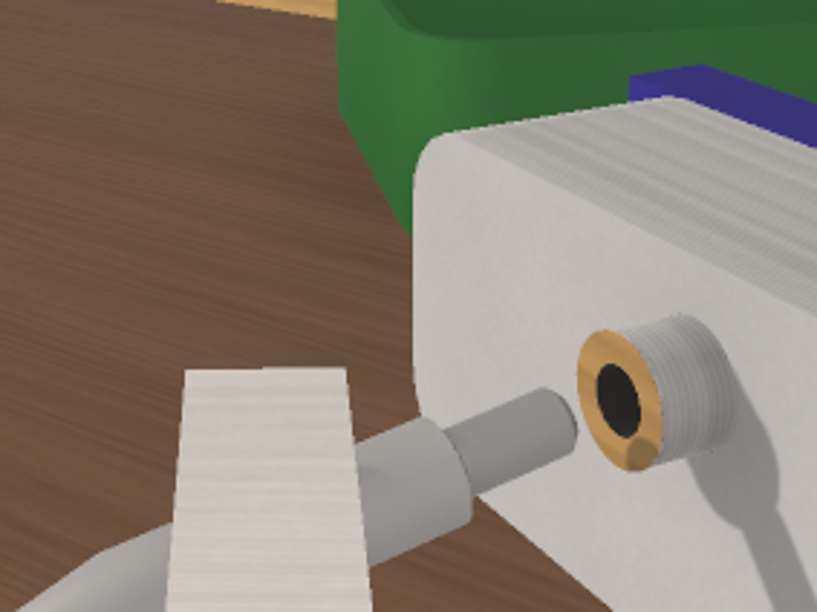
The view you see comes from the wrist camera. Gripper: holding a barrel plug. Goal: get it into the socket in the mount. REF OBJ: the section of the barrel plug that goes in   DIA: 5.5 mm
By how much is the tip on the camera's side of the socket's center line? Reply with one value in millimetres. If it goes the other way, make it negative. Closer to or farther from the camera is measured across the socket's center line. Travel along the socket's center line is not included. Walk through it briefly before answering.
Tip at (563, 417), socket at (618, 400)
Gap along the axis ≈ 5.2 mm
Pushed straight in, it lands at (618, 403)
Its miss has a component of 0.5 px further from the camera
Scale that way ≈ 6.88 px/mm
Offset = 0.5 / 6.88 = 0.1 mm
Answer: -0.1
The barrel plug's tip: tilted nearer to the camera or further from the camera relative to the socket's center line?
nearer
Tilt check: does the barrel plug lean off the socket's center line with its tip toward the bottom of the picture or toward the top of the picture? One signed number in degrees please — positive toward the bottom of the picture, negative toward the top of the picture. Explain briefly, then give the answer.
Tip at (563, 417)
30 mm back along its center line: (215, 569)
If it were straight, that would be at (208, 505)
The difference has a component of 64.8 px toward the bottom of the picture
At about 14.44 px/mm, that's 64.8 / 14.44 = 4.5 mm
Its rear end leans asin(4.5 / 30) = 9° that way, so its tip points toward the top of the picture
Answer: -9
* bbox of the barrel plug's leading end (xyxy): [549, 393, 578, 440]
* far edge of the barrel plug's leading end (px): (553, 419)
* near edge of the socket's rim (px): (638, 395)
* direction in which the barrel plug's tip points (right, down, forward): [0.90, -0.30, 0.33]
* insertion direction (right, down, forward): [0.91, -0.13, 0.39]
